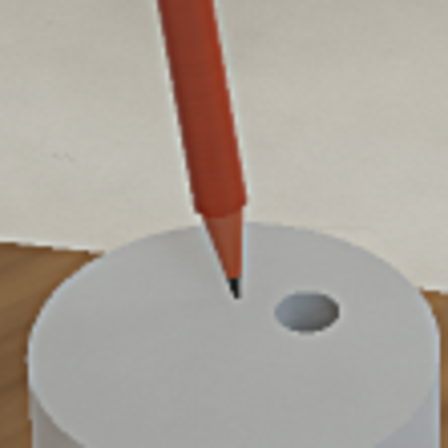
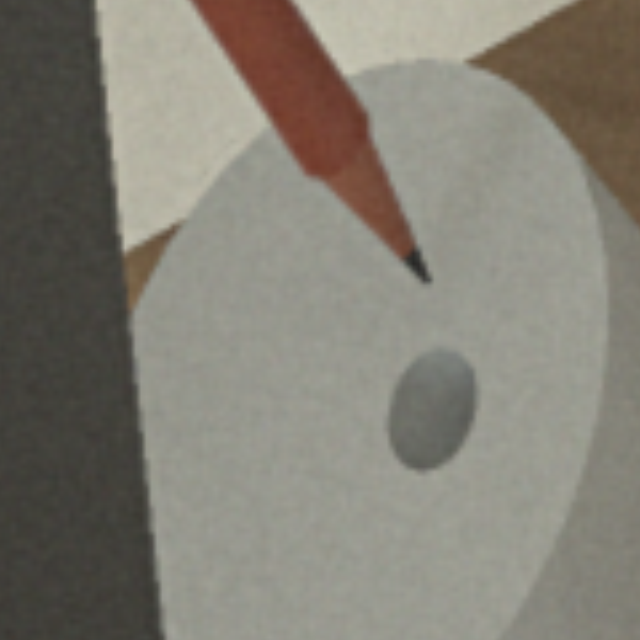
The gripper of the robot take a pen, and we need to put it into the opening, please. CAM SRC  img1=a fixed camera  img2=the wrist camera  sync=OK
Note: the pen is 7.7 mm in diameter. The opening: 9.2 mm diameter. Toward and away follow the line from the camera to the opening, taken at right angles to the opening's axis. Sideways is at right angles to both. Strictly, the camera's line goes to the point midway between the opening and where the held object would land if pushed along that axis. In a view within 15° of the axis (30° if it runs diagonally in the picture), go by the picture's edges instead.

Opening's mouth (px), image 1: (307, 312)
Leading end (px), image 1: (237, 297)
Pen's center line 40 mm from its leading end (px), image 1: (194, 57)
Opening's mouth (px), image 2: (432, 407)
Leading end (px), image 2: (427, 281)
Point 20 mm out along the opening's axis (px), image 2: (296, 254)
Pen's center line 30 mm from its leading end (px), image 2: (254, 18)
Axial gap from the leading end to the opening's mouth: 0.2 mm
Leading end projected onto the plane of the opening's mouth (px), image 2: (428, 282)
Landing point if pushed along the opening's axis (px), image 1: (237, 298)

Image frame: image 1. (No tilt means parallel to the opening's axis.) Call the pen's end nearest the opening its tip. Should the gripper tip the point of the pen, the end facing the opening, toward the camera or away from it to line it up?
Away from it

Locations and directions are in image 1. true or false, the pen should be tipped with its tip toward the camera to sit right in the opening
false

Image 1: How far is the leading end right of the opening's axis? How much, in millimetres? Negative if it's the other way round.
-9.8

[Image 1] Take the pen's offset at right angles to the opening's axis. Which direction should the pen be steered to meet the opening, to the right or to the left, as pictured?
It should be steered to the right.

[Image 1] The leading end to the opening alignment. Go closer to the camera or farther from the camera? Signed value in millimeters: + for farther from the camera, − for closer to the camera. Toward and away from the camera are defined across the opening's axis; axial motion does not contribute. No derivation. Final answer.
-3.5

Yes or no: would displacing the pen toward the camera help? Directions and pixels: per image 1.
Yes

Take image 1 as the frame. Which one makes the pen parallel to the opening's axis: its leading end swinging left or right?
Left

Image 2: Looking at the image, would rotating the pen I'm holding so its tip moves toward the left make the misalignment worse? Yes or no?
Yes
